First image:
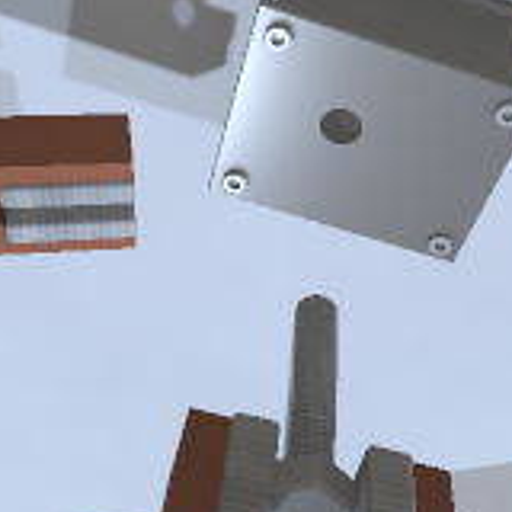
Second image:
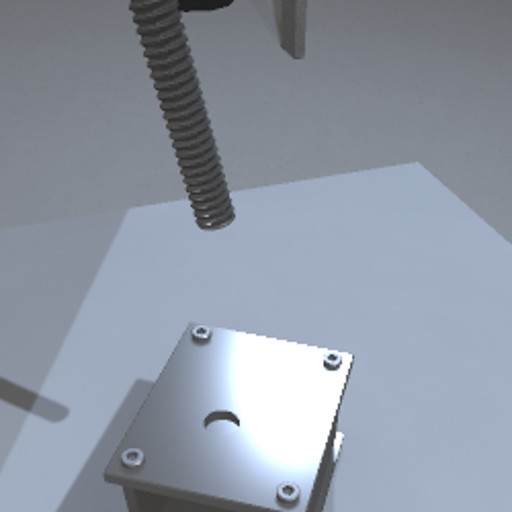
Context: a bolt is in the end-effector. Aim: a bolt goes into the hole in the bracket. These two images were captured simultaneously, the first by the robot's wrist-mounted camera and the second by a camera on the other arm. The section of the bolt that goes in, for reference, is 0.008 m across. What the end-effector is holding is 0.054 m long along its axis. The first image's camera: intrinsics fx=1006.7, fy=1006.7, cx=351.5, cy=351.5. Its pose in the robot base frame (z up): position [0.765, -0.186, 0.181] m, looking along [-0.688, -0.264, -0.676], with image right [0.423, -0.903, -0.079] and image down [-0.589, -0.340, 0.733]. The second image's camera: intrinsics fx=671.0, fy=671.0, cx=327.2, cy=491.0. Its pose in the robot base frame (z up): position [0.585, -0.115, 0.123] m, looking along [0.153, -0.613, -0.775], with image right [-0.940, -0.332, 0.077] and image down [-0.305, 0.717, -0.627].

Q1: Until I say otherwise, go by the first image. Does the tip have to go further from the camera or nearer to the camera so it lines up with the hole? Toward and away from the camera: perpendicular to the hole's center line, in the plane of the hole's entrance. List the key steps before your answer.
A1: The first image: tip at (316, 312), hole at (340, 126)
The second image: tip at (216, 221), hole at (221, 422)
Let g be the gap along the axis, d the offset away from the first image's camera, and s the offset to the right in the first image
s ≈ 0.5 mm
In the first image it looks 32.9 mm out along the axis: 0.57 g + 0.82 d = 32.9
In the second image it looks 39.1 mm out along the axis: 0.7 g - 0.12 d + 0.7 s = 39.1
Solving: g = 55.6 mm, d = 1.5 mm
So: nearer
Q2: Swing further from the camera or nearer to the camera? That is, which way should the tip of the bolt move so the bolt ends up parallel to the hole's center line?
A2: nearer
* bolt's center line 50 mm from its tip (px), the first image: (306, 502)
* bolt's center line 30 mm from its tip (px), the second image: (165, 44)
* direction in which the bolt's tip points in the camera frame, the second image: [0.16, 0.66, 0.73]
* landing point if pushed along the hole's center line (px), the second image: (227, 421)
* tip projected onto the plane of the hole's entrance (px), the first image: (342, 132)
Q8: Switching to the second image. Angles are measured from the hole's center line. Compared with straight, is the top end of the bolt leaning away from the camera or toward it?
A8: Away
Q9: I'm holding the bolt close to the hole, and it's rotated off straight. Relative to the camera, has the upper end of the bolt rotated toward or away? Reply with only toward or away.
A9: away
